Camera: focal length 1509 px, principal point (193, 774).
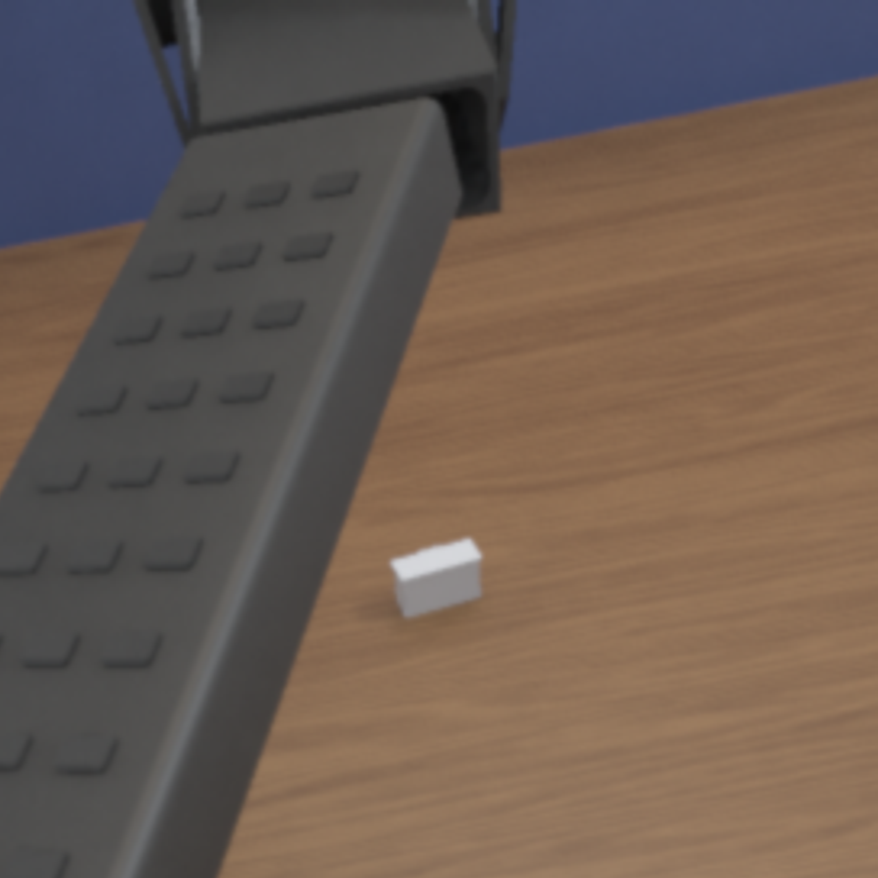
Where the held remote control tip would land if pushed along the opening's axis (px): (317, 143)
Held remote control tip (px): (322, 171)
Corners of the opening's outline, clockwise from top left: (213, 132), (486, 83), (491, 204), (232, 249)
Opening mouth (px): (354, 169)
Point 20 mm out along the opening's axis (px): (368, 233)

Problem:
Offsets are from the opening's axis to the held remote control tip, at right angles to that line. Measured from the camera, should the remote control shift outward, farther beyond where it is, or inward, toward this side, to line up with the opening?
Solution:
Outward

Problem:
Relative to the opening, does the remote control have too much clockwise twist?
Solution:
No.

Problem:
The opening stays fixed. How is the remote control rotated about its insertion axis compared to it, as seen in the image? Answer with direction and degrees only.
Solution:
counterclockwise 9 degrees
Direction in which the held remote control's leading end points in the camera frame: [0.30, -0.79, 0.54]

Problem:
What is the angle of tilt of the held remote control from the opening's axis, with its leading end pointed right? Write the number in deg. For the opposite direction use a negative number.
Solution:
20

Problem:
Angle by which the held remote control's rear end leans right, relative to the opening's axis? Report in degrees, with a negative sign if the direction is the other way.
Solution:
-20
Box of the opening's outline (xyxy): [213, 83, 491, 249]

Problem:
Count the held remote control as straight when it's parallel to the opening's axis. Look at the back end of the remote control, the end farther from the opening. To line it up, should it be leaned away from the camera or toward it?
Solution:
Toward it
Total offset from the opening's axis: 6 mm
